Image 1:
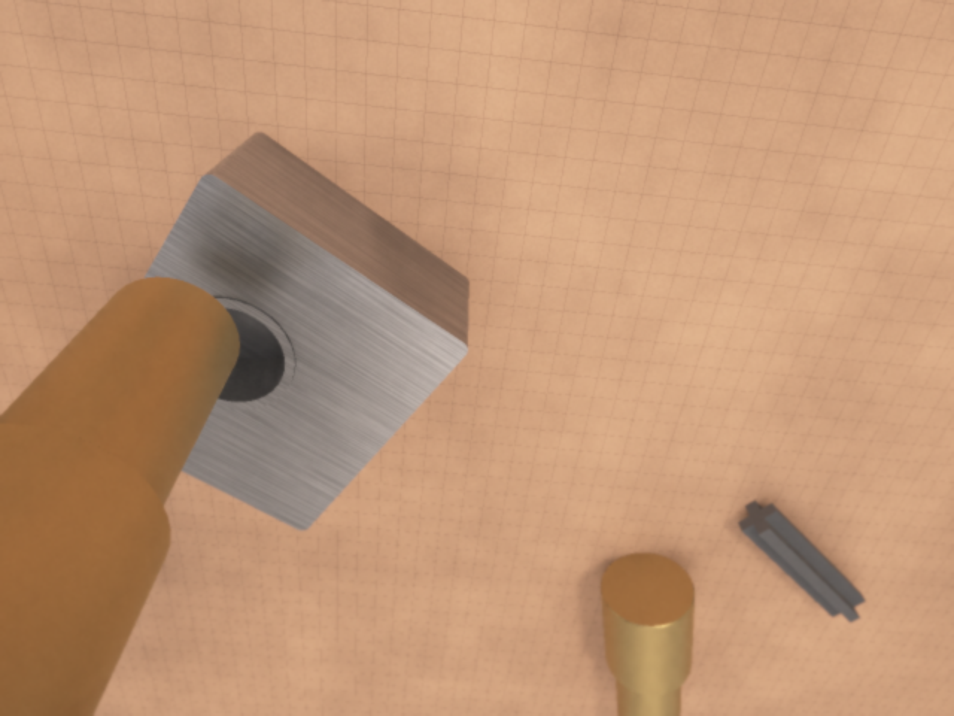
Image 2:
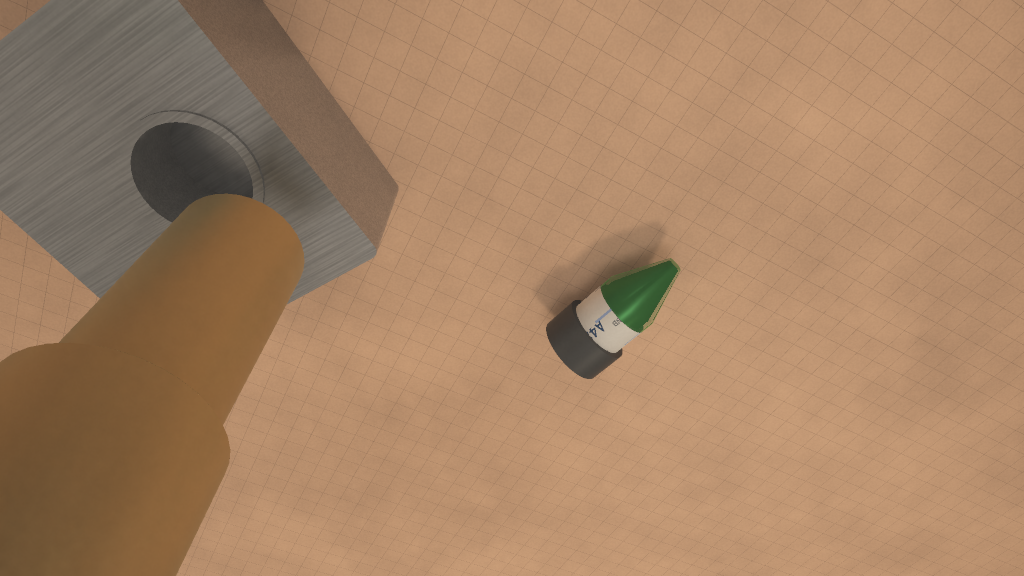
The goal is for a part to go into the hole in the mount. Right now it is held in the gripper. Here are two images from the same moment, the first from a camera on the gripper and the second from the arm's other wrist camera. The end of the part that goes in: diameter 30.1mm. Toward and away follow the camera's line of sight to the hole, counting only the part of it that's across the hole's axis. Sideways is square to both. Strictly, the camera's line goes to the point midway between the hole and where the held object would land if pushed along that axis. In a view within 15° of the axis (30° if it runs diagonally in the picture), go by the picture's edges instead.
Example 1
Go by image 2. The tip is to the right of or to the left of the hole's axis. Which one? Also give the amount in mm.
19 mm right
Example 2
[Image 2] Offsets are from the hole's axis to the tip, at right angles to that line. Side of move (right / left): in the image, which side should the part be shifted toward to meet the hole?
Left
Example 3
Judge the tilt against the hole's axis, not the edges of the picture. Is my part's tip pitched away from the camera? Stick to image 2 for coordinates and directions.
No.
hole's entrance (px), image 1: (228, 356)
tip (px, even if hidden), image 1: (176, 331)
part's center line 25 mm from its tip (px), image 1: (133, 392)
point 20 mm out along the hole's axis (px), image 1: (203, 397)
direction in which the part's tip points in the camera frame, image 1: [-0.04, -0.53, 0.85]
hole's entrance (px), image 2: (192, 179)
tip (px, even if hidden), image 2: (243, 246)
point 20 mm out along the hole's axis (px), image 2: (157, 213)
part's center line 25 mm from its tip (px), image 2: (200, 307)
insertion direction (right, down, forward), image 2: [-0.01, -0.54, 0.84]
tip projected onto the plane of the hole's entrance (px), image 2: (273, 204)
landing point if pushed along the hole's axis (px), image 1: (210, 288)
